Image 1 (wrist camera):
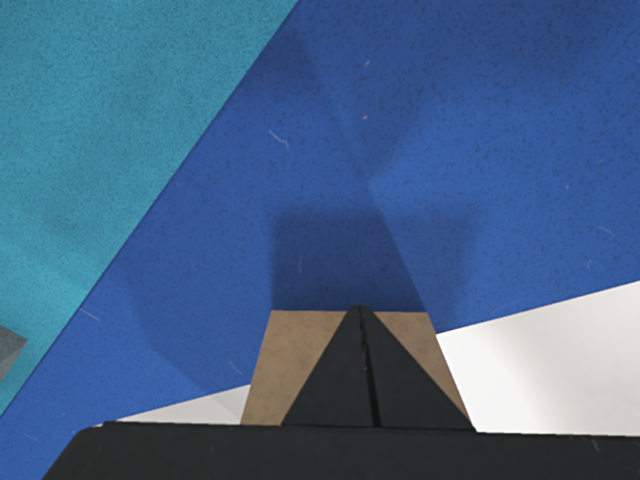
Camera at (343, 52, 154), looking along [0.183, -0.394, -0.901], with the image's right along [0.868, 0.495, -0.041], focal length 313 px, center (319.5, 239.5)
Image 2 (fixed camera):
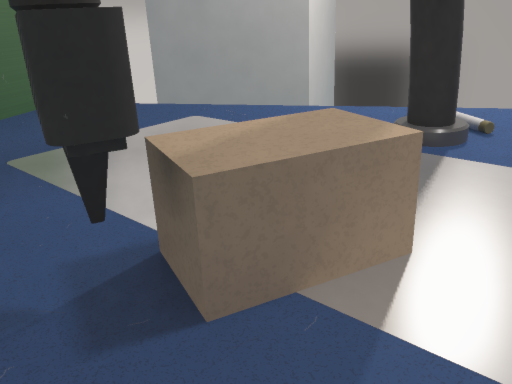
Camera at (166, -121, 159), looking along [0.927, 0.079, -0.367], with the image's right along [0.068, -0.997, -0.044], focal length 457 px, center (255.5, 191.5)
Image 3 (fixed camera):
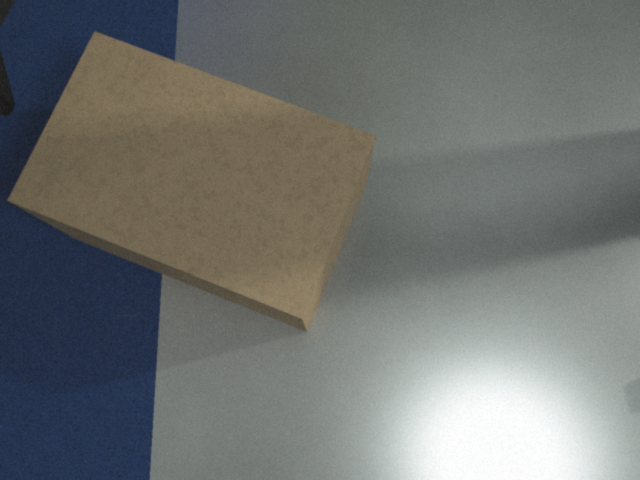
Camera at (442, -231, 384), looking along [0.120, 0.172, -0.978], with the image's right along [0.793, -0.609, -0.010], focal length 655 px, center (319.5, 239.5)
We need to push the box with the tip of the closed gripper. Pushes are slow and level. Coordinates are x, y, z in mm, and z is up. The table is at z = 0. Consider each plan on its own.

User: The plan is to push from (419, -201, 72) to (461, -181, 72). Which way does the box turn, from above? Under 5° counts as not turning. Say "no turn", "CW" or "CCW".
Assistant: CCW

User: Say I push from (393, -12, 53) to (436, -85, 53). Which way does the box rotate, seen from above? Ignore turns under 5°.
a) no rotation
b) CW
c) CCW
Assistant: a

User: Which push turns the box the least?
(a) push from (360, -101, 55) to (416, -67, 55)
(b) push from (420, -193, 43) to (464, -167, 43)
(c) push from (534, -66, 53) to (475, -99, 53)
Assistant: (c)

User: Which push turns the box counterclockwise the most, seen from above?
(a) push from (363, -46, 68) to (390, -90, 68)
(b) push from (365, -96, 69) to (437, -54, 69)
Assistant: (a)
